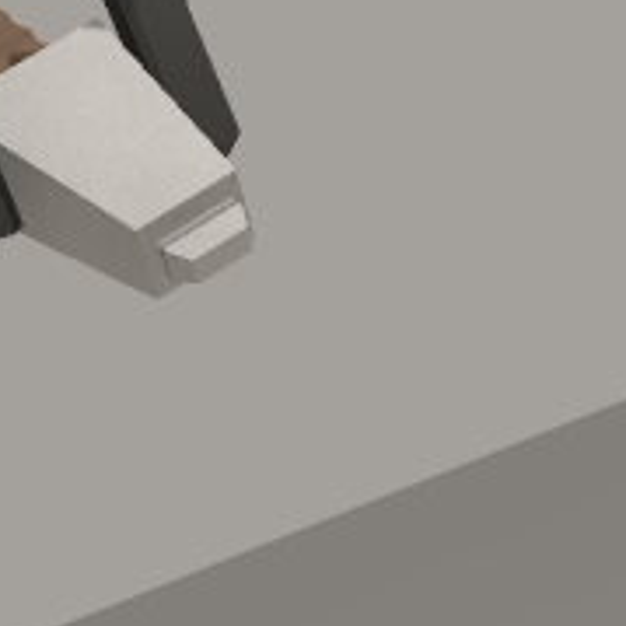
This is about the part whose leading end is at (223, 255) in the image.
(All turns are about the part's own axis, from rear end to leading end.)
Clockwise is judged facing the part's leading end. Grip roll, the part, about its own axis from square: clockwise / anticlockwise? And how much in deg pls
11° anticlockwise
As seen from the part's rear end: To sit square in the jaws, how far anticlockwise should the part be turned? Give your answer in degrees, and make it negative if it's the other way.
11
